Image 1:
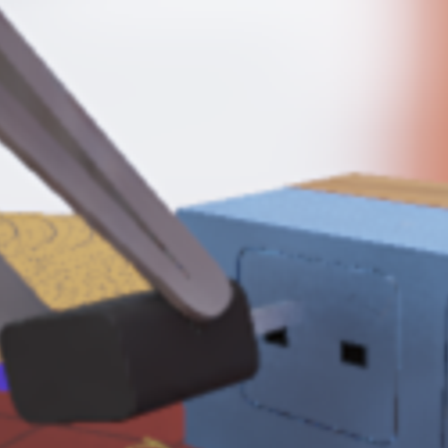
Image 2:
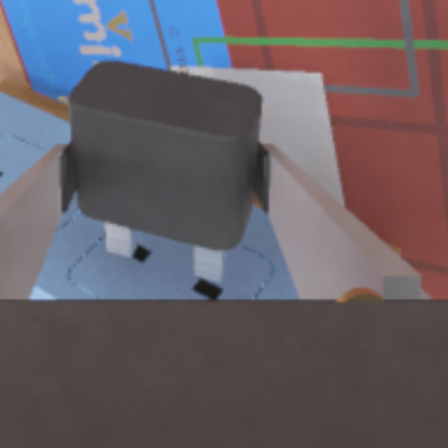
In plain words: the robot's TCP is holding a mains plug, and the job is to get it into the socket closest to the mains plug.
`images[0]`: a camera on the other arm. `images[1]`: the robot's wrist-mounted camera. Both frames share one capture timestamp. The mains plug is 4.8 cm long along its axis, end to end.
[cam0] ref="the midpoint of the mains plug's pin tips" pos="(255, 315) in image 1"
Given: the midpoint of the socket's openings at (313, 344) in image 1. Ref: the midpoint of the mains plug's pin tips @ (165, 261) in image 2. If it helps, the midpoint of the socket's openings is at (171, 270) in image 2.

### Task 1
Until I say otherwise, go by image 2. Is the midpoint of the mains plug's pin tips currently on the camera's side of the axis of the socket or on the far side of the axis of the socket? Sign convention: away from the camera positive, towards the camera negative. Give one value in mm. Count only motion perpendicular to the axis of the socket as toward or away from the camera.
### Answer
-9
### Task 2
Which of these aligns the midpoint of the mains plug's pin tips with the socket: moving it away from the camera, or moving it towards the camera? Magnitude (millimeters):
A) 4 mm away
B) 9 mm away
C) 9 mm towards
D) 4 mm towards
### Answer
B
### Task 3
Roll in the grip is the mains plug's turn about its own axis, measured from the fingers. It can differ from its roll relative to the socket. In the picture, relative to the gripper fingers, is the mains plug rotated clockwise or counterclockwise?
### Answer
It's rotated clockwise.
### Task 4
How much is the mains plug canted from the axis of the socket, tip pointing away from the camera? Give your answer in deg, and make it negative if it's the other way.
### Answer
0
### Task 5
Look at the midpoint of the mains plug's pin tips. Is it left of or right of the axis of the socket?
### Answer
Left
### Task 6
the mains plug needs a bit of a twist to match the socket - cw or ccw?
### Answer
cw
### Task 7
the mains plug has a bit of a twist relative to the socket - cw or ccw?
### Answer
ccw
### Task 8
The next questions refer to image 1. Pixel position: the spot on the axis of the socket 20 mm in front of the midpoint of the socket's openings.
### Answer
(245, 366)
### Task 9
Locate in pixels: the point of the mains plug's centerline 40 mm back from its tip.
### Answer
(97, 360)
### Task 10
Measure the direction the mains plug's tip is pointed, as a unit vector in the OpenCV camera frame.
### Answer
[0.70, -0.27, 0.66]
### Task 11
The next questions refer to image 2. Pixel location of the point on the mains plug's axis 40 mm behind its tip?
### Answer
(165, 127)
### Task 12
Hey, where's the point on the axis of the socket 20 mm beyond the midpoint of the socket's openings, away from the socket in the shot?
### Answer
(171, 214)
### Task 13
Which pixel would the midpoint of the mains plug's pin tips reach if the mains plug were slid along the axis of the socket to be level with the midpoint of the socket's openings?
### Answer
(165, 298)
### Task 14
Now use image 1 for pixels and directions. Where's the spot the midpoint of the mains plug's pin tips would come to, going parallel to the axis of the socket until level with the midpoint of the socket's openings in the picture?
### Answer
(300, 302)
